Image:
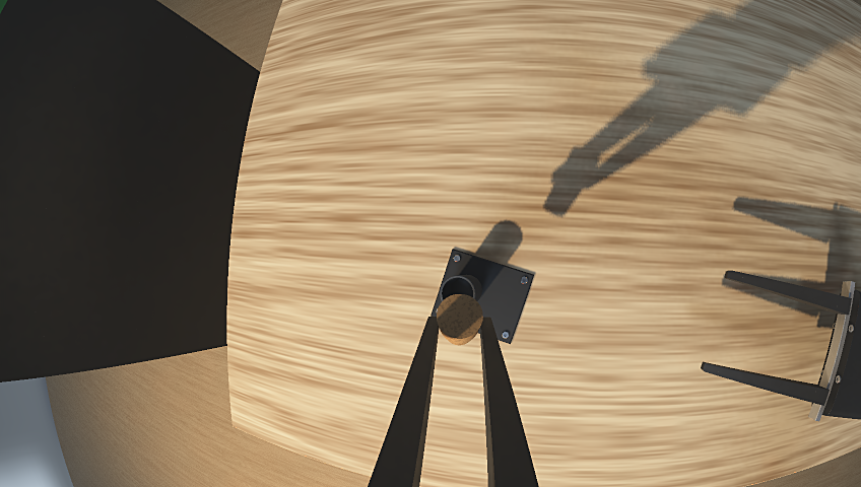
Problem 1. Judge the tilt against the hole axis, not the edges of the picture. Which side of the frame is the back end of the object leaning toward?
Right
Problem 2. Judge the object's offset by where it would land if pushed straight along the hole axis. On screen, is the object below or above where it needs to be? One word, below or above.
below
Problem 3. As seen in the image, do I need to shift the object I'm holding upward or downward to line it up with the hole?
upward
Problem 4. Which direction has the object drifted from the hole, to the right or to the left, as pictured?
It has drifted to the right.
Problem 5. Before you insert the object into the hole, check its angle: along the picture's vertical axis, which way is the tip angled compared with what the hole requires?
Down
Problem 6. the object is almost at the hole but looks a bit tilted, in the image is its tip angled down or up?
its tip is angled down.
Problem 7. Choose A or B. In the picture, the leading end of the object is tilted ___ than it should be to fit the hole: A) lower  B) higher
A
